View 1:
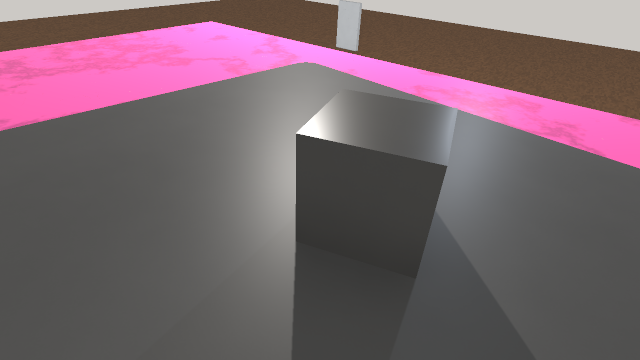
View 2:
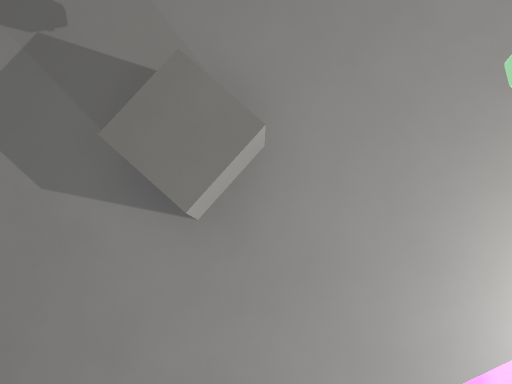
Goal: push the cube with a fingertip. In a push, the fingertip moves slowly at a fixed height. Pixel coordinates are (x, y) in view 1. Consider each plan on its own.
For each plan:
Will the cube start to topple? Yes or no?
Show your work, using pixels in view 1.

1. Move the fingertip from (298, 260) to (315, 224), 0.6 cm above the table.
Center of mass: (376, 175)
The push is 0.6 cm up, and the edge of the base is 3.2 cm past the center of mass.
Tipping takes table friction over about 5.3, and most tables have less.
Answer: No

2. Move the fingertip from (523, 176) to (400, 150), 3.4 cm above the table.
Center of mass: (376, 175)
The push is 3.4 cm up, and the edge of the base is 3.3 cm past the center of mass.
Tipping takes table friction over about 1.0, and most tables have less.
Answer: No
